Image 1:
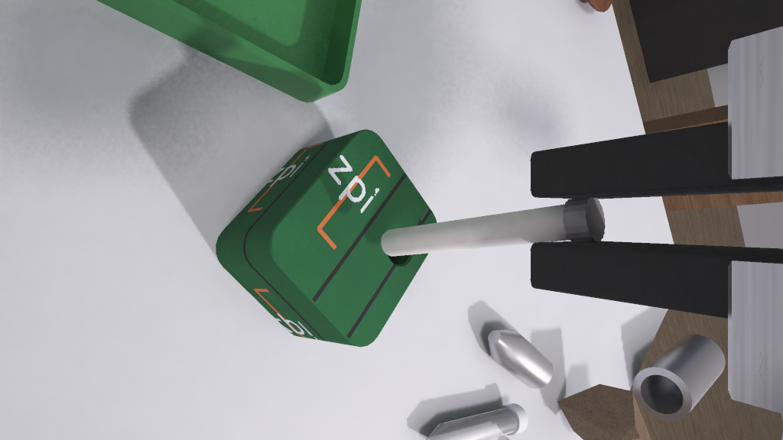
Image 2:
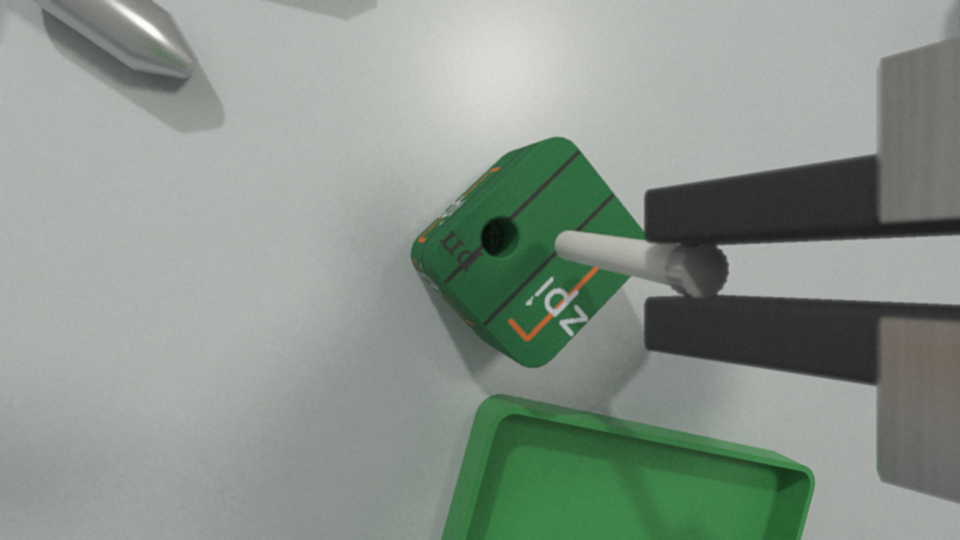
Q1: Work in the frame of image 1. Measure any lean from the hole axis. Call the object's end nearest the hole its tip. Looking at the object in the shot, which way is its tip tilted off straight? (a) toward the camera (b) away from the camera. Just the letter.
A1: a
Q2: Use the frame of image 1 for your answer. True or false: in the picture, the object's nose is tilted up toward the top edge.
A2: False
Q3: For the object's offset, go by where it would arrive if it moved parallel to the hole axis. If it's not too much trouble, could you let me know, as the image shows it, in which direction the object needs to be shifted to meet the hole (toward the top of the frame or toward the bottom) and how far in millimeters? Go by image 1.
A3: Toward the bottom of the frame, 1.5 mm
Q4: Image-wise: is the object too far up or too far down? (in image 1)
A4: Too far up
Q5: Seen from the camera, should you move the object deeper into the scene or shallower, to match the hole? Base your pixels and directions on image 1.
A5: Deeper
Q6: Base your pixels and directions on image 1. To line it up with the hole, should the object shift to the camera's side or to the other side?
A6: the other side
